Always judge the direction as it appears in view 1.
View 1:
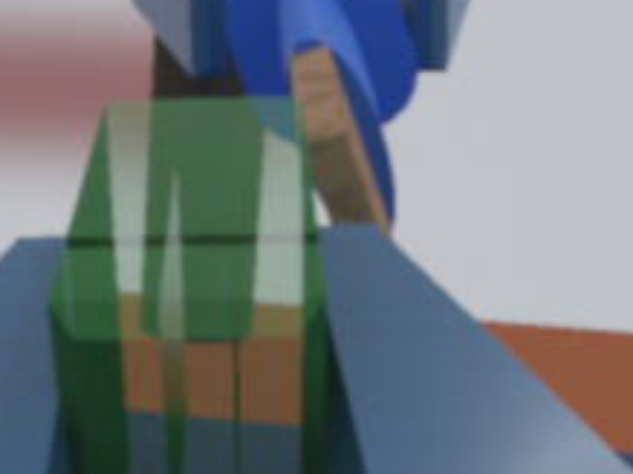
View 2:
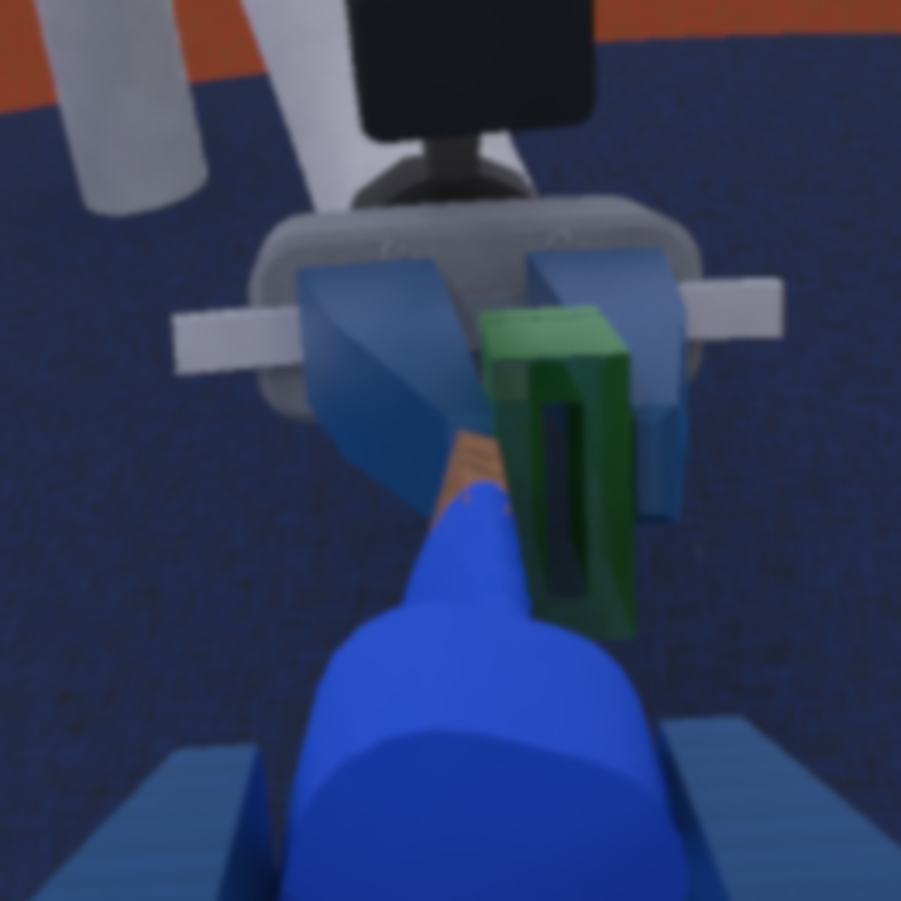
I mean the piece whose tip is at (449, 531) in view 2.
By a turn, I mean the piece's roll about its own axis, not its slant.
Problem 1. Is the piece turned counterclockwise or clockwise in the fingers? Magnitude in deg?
19 degrees counterclockwise
